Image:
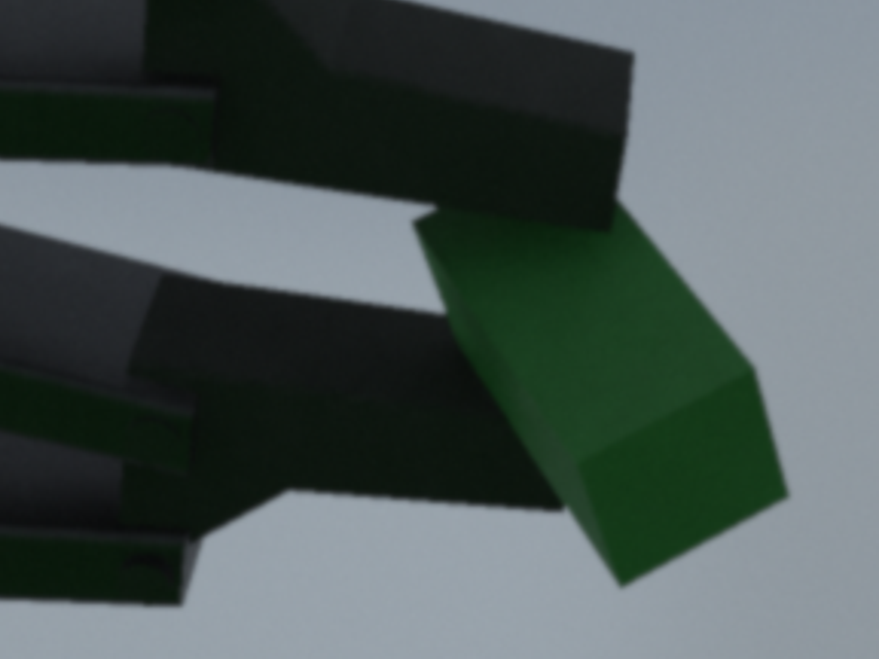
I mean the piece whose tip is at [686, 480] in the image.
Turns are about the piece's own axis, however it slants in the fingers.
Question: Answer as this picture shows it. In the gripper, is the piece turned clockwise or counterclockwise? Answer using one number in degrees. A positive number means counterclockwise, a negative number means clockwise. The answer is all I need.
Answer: 24

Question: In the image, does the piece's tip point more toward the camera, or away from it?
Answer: Toward

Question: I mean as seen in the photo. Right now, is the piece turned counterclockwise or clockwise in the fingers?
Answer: Counterclockwise
